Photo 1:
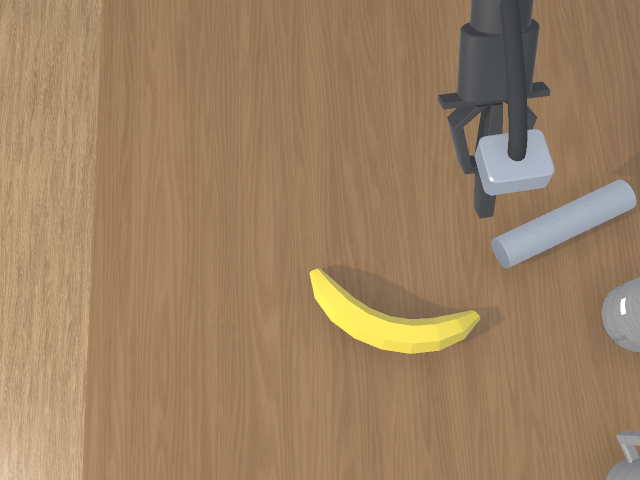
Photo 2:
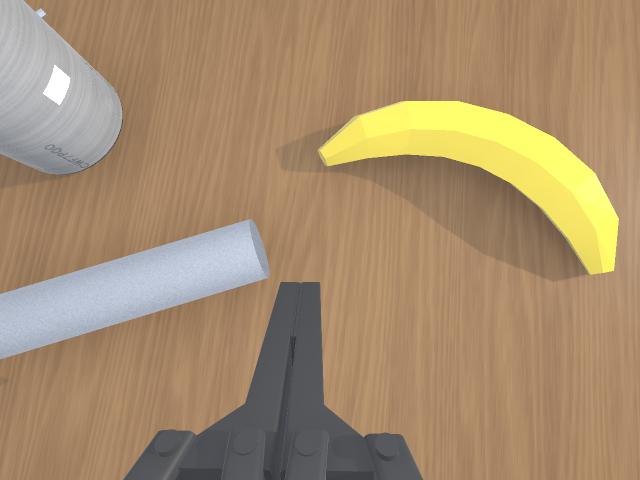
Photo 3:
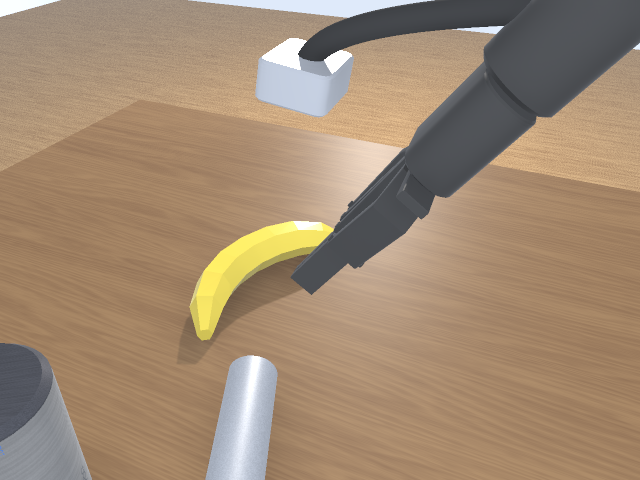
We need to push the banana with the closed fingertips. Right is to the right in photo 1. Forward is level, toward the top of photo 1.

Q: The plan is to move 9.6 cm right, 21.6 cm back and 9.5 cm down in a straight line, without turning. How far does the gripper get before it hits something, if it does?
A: About 21.9 cm
